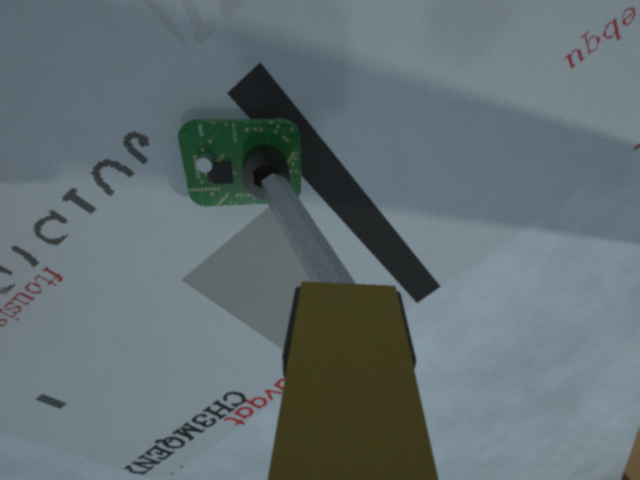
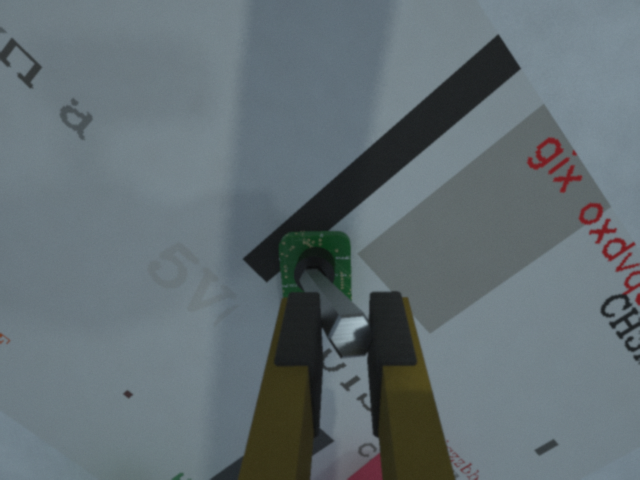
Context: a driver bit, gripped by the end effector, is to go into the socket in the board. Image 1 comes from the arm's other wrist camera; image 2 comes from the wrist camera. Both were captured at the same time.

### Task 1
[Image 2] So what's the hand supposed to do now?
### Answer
Tilt the driver bit's rear end 8 deg left and 18 deg to the far side, pivoting on its tip. Move the driver bit 1.0 mm right and 2.1 mm to the far side. Then push it straight in.
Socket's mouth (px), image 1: [266, 177]
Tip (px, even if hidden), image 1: [272, 184]
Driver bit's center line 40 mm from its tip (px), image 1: [317, 258]
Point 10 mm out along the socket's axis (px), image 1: [266, 186]
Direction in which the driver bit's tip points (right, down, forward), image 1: [-0.44, -0.62, 0.65]
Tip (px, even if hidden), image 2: [311, 279]
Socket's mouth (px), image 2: [314, 275]
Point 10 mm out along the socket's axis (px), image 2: [312, 285]
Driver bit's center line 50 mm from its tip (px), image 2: [330, 305]
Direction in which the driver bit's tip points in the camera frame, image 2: [-0.19, -0.02, 0.98]
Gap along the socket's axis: 9.0 mm
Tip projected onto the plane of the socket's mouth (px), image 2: [312, 270]
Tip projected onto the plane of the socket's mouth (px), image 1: [272, 176]
